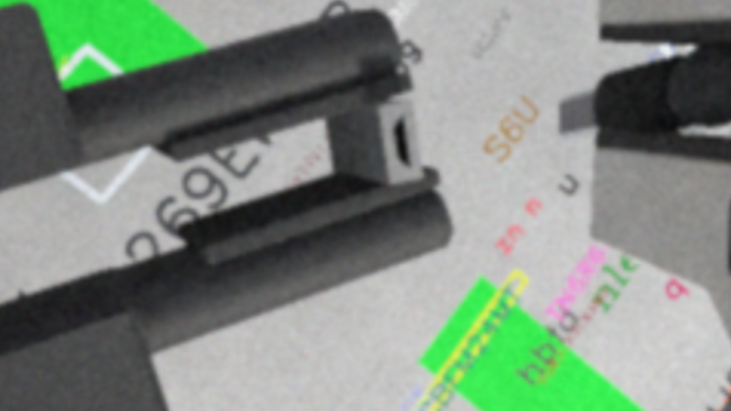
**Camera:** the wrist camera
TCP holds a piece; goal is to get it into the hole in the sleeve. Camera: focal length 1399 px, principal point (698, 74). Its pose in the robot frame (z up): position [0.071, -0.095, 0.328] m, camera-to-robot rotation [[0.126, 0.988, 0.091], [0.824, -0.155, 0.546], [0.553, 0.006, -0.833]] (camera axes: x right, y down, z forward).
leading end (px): (561, 118)
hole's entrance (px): (401, 142)
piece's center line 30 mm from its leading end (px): (691, 89)
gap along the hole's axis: 18 mm
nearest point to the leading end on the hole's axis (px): (455, 150)
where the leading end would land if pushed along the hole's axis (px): (499, 113)
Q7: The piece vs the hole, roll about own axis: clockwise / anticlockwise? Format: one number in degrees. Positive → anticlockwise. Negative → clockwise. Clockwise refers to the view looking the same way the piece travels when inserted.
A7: -11
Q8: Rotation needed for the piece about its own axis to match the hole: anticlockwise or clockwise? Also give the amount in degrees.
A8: anticlockwise, 11°
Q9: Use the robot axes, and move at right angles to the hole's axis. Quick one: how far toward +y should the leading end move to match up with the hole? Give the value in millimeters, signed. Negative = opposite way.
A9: -13
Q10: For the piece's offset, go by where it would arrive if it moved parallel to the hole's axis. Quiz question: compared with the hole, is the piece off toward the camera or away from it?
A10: Away from it
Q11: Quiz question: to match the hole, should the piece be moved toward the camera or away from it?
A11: Toward it
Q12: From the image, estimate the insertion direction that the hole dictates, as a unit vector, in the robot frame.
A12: [0.00, 0.04, -1.00]
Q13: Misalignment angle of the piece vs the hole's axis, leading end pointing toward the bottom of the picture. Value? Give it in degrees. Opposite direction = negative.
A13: 7
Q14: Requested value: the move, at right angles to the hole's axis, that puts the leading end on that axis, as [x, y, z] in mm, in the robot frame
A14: [1.2, -13.0, -0.5]
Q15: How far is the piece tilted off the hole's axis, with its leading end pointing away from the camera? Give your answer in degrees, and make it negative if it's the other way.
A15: 2
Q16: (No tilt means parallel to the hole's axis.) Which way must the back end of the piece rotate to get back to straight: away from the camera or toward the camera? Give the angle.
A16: Away from the camera, 2°
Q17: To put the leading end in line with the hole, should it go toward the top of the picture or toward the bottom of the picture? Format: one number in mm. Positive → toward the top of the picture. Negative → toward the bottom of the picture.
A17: -5
